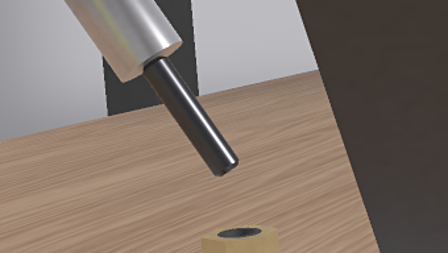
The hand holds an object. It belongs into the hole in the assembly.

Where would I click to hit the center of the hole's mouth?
[239, 232]
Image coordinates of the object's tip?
[229, 171]
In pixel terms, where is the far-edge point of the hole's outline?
[239, 229]
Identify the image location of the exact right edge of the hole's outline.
[255, 231]
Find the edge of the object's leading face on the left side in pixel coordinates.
[220, 177]
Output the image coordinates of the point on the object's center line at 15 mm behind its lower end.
[165, 80]
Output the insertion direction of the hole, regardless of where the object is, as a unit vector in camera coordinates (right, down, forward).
[0.06, 0.99, 0.14]
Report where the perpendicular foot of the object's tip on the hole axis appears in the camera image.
[234, 172]
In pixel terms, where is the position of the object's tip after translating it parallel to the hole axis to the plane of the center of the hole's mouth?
[234, 231]
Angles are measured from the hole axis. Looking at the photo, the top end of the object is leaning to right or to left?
left
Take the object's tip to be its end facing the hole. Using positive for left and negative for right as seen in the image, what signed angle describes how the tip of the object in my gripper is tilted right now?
-30°
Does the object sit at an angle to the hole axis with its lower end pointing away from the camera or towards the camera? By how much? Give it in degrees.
10° towards
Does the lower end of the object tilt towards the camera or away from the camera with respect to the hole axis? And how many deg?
10° towards
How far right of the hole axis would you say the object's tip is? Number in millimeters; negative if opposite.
-1
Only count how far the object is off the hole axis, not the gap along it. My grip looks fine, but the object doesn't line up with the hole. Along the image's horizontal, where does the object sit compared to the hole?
To the left of it.
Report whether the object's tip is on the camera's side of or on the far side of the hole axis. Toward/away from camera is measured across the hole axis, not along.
far side
